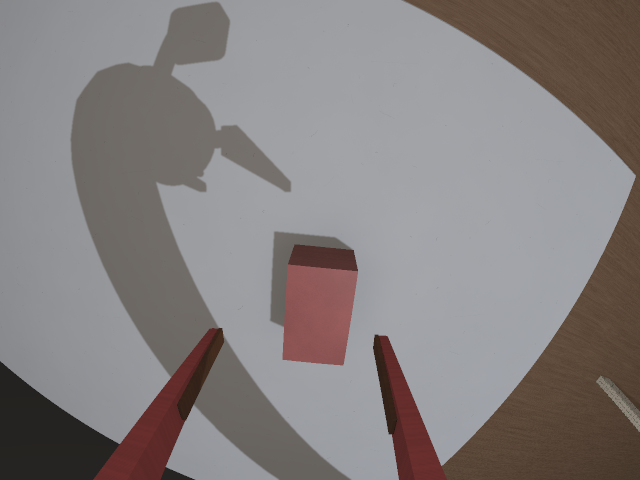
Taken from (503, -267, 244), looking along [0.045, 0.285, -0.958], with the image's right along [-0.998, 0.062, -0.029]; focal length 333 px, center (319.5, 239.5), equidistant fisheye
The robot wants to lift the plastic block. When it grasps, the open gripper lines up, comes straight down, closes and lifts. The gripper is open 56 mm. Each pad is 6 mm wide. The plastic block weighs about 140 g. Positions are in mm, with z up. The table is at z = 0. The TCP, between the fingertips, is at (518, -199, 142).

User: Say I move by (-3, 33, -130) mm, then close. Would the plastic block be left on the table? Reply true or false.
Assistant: false

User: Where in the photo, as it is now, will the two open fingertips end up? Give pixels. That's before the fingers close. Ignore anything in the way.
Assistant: (283, 279) and (357, 281)

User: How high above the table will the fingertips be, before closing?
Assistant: 12 mm

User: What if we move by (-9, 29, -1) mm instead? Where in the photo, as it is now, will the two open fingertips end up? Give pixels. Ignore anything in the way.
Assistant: (258, 389) and (393, 393)

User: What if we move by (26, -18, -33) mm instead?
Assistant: (185, 263) and (304, 267)
